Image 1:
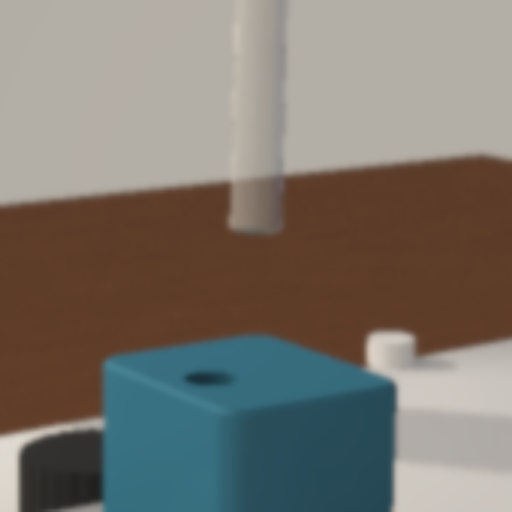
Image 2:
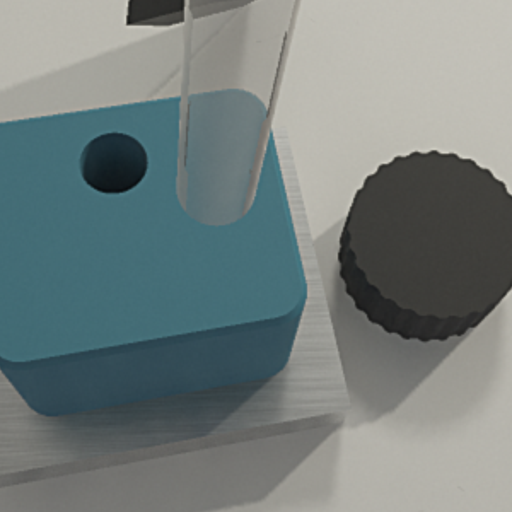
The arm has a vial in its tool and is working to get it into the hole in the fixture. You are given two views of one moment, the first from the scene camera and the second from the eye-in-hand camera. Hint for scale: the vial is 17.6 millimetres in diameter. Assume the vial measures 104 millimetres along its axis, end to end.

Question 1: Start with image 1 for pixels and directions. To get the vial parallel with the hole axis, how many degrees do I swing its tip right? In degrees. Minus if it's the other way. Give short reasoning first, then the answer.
Tip at (256, 230)
50 mm back along its center line: (259, 87)
If it were straight, that would be at (258, 87)
The difference has a component of 1.1 px right
At about 2.9 px/mm, that's 1.1 / 2.9 = 0.4 mm
Its upper end leans asin(0.4 / 50) = 0° that way
Answer: 0
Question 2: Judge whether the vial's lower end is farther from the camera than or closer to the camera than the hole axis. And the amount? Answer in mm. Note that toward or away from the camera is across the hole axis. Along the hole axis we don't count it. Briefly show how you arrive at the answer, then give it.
Image 1: tip at (256, 230), hole at (211, 378)
Image 2: tip at (215, 190), hole at (113, 162)
Let g be the gap along the axis, d the offset away from image 1's camera, and s the offset to the right in image 1
s ≈ 14.3 mm
In image 1 it looks 51.8 mm out along the axis: 0.97 g + 0.26 d = 51.8
In image 2 it looks 21.1 mm across the axis (right is positive): 0.8 d - 0.6 s = 21.1
Solving: g = 43.5 mm, d = 37.1 mm
Answer: 37.1 mm farther
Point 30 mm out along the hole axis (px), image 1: (212, 291)
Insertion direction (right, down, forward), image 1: [-0.03, 0.98, 0.19]
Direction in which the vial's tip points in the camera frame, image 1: [-0.04, 0.99, 0.13]
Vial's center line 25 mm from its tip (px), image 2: (222, 142)
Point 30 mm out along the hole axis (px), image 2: (102, 109)
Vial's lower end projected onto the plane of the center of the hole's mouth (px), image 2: (214, 259)
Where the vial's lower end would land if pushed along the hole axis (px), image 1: (253, 352)
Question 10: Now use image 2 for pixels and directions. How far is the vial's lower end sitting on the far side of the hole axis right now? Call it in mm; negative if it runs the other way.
-31.4
